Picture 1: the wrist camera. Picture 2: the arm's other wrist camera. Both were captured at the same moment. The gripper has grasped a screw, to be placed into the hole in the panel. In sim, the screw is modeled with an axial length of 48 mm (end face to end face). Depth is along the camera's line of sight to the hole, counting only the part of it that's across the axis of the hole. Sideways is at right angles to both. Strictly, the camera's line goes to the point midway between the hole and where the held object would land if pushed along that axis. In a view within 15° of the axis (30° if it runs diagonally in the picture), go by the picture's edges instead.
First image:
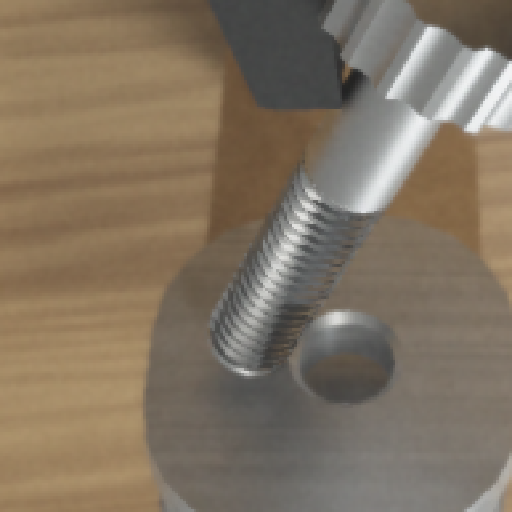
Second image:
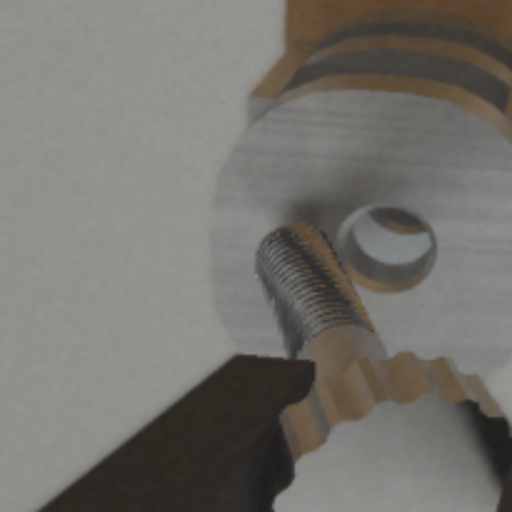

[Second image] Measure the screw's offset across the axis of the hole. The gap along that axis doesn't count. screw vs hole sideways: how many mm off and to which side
8.2 mm, left

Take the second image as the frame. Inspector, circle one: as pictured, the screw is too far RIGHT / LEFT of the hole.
Left

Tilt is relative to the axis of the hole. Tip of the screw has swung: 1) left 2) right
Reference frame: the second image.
1

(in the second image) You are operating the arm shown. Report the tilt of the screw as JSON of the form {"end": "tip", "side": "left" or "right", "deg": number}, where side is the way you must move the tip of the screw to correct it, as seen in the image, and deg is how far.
{"end": "tip", "side": "right", "deg": 20}

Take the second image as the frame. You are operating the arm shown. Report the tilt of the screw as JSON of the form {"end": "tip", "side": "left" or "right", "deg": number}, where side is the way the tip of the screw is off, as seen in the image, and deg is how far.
{"end": "tip", "side": "left", "deg": 20}
